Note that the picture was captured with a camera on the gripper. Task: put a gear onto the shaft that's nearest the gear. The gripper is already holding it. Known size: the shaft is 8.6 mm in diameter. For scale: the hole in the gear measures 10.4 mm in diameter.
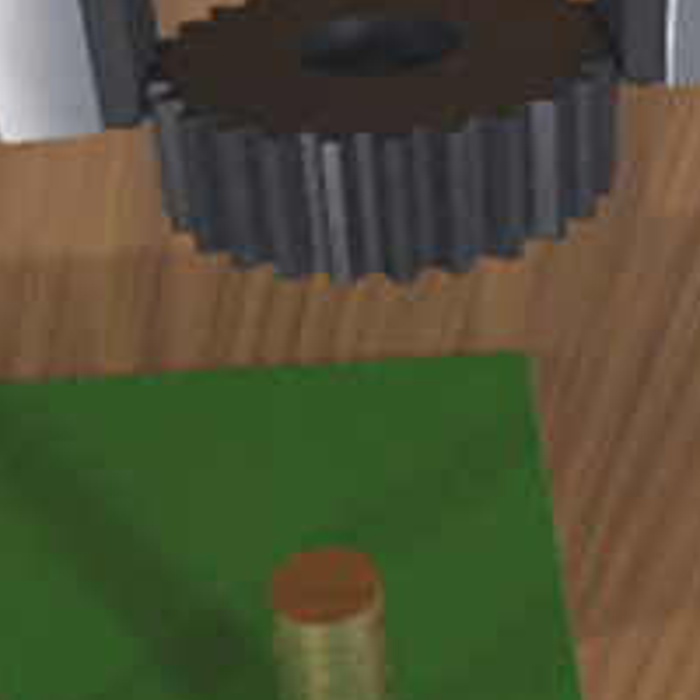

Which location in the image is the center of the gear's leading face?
[386, 171]
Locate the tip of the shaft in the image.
[323, 585]
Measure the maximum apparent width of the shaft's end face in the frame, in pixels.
112
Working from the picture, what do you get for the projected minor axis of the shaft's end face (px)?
76
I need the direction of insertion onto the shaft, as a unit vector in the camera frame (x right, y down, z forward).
[0.09, 0.87, 0.48]
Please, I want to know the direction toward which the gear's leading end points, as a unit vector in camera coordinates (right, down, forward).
[0.09, 0.88, 0.47]
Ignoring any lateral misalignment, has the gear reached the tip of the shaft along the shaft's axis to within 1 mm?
No
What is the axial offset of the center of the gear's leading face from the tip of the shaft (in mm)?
35.4
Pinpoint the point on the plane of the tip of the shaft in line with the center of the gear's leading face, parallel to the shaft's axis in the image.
[421, 596]
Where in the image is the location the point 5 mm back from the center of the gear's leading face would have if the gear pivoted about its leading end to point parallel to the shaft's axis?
[381, 99]
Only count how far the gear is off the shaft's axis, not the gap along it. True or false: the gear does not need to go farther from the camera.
False
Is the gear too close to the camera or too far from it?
Too close
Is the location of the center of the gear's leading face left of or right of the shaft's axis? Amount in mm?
7.3 mm right
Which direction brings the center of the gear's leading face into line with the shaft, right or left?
Left
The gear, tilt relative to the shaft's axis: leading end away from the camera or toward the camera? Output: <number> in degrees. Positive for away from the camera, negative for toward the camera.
0
